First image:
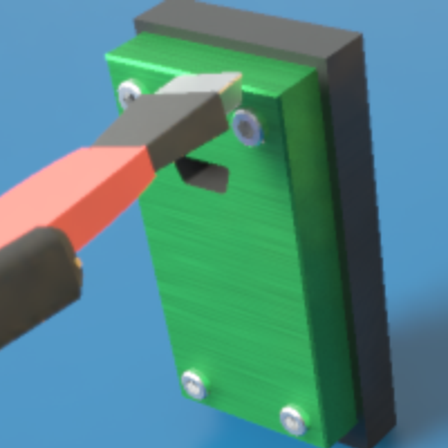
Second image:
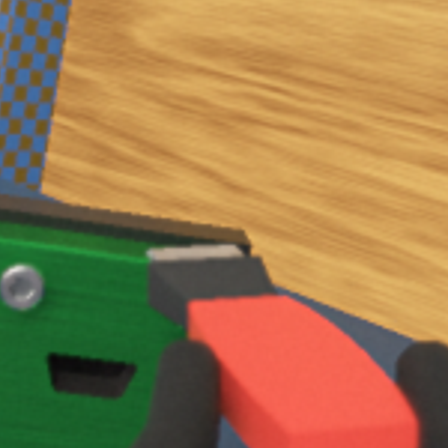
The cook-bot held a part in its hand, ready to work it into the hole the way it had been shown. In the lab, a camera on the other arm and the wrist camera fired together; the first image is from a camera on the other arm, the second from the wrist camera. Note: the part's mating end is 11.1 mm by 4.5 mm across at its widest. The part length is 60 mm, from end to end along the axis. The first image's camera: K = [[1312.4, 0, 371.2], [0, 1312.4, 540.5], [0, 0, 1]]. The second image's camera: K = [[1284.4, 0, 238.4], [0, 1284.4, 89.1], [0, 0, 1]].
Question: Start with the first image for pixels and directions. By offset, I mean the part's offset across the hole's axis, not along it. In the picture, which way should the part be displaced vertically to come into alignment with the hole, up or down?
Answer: Down
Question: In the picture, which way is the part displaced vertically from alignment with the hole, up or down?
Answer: Up
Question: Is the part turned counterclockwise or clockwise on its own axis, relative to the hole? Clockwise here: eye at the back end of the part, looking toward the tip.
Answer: Counterclockwise
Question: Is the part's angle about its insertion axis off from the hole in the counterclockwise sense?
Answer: Yes.
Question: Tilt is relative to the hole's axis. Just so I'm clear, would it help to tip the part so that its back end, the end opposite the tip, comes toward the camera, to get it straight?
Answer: No
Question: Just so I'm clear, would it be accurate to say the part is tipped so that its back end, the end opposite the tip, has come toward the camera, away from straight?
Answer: Yes
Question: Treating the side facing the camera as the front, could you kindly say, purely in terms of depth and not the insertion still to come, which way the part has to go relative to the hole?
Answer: Toward the back
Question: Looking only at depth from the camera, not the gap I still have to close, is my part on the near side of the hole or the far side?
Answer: It's on the near side.
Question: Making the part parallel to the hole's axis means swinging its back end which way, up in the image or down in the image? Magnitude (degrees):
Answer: Up, 3 deg
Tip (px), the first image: (214, 89)
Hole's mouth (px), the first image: (201, 174)
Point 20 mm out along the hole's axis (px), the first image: (114, 235)
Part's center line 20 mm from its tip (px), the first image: (133, 151)
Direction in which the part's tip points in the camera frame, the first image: [0.45, -0.62, 0.64]
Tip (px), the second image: (191, 264)
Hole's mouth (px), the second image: (89, 376)
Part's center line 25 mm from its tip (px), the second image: (241, 322)
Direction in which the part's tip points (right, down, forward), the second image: [-0.24, -0.11, 0.96]
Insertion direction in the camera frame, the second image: [-0.12, -0.12, 0.99]
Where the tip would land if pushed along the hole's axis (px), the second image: (188, 255)
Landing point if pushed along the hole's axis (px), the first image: (233, 76)
